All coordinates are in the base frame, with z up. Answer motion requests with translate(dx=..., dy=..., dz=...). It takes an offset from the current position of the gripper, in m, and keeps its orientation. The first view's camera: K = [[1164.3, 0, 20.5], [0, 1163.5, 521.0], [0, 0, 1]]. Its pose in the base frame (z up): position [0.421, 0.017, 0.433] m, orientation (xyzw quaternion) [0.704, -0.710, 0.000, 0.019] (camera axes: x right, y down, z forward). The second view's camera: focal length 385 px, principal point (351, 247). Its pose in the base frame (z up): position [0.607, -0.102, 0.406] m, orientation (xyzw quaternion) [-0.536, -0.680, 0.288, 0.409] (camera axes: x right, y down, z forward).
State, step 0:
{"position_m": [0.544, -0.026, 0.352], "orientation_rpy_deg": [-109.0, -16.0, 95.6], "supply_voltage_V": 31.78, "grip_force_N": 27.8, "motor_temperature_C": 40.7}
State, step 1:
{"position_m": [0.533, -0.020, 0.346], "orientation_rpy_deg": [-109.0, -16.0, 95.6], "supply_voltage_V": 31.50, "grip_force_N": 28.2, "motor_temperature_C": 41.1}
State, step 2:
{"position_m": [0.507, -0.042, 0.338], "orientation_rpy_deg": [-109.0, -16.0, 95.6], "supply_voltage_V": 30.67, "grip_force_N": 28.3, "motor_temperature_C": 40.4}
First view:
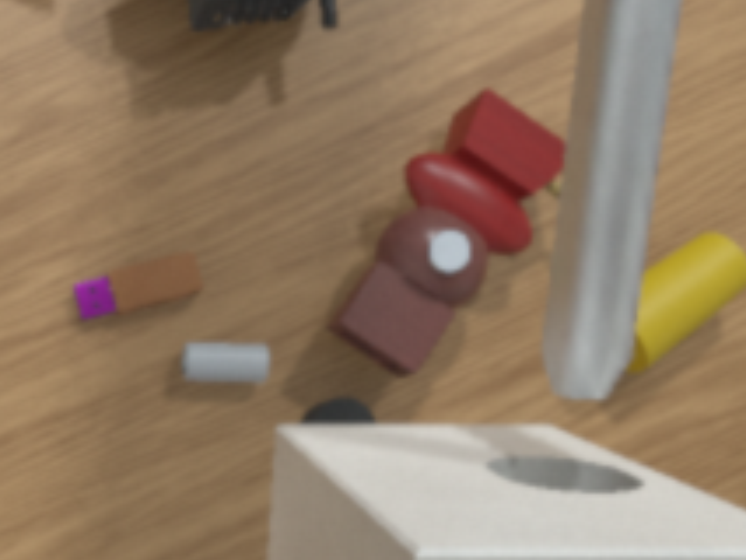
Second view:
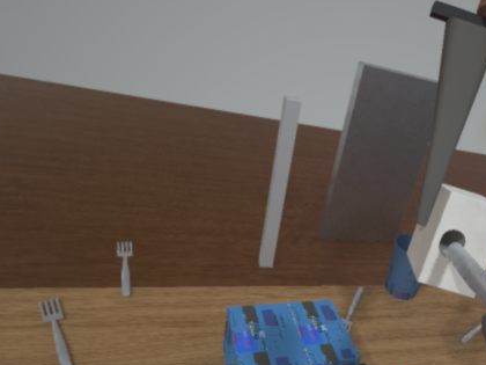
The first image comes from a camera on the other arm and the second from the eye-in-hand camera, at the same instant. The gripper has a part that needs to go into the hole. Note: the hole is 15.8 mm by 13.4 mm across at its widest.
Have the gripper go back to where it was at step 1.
translate(dx=0.026, dy=0.022, dz=0.008)
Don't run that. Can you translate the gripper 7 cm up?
translate(dx=0.000, dy=0.000, dz=0.070)
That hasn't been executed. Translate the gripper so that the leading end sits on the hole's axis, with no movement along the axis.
translate(dx=0.000, dy=0.001, dz=0.001)
